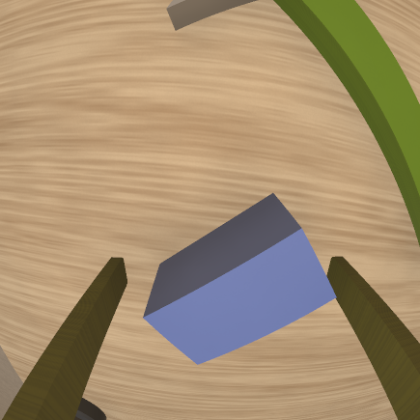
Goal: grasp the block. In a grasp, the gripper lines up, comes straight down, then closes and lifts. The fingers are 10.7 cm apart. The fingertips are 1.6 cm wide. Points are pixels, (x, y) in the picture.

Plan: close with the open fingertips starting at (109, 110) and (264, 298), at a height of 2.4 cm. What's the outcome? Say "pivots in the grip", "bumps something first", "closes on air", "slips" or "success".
bumps something first
